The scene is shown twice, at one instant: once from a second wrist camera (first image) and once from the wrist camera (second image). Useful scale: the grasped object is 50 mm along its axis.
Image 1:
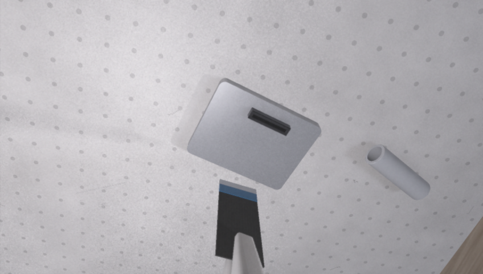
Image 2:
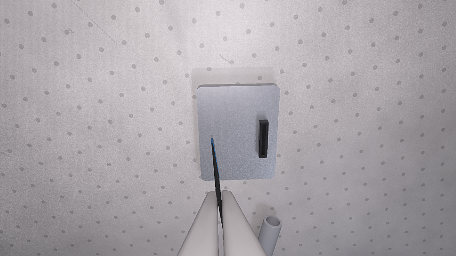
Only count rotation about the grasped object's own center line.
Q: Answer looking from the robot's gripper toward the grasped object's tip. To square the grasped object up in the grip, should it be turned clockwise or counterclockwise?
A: clockwise
